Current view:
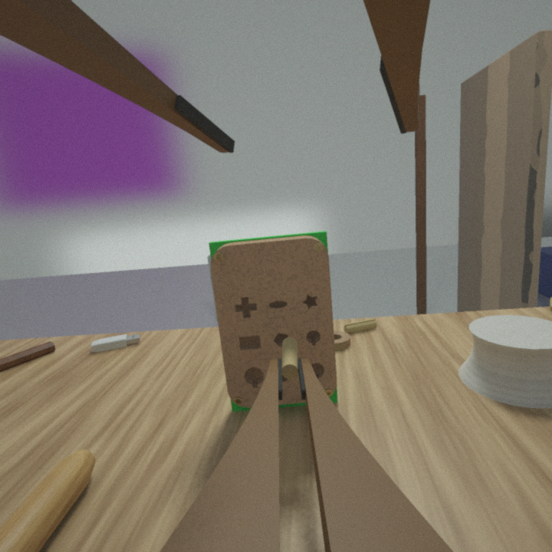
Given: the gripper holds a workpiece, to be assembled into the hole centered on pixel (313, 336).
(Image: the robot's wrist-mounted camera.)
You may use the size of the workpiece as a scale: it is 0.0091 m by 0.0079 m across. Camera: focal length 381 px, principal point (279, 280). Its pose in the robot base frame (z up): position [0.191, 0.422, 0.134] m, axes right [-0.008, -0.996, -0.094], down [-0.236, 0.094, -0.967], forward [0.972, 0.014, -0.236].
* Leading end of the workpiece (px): (289, 343)
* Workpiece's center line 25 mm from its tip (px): (289, 367)
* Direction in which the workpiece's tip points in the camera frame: [0.02, -0.29, 0.96]
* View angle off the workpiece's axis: 26 degrees
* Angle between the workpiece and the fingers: 4 degrees
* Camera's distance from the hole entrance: 22.0 cm
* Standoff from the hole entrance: 11 mm
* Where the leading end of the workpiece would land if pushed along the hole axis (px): (289, 336)
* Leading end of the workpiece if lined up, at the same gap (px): (315, 344)

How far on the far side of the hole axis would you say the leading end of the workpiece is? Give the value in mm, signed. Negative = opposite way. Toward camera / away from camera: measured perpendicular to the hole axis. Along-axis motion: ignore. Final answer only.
-3

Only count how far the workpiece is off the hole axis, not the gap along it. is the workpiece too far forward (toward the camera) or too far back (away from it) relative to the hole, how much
too far forward, 3 mm

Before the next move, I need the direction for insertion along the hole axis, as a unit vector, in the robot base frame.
[1.00, 0.00, 0.00]

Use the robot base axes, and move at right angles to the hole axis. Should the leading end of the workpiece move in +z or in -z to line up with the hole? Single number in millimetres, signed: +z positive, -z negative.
-2

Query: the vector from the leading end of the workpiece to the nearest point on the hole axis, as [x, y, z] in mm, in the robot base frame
[0.0, -13.7, -1.8]

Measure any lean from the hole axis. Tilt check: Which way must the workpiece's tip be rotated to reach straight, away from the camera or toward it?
The tip must be rotated 3° away from the camera.

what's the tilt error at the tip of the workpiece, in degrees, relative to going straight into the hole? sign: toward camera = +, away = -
+3°
